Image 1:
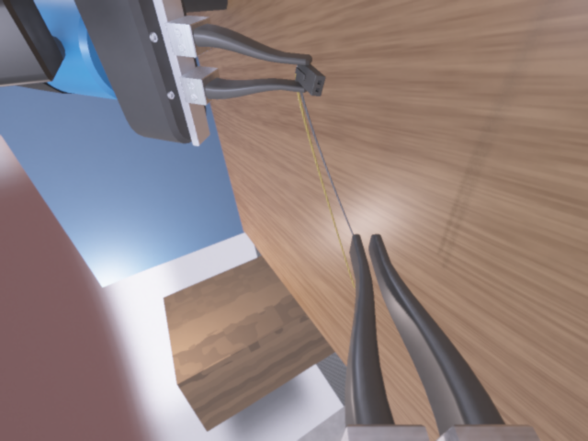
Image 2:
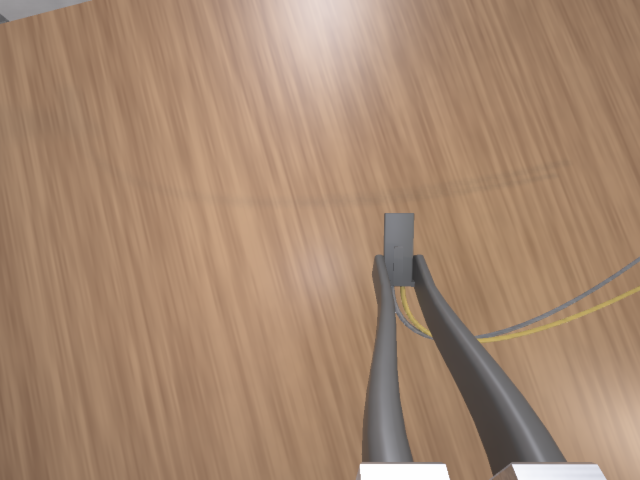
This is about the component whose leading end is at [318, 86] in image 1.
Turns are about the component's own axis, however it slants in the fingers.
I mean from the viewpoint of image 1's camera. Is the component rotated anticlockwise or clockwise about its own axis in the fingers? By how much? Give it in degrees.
11 degrees clockwise
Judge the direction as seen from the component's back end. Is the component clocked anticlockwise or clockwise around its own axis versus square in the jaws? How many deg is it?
11 degrees anticlockwise
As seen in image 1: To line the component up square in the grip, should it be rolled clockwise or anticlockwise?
anticlockwise
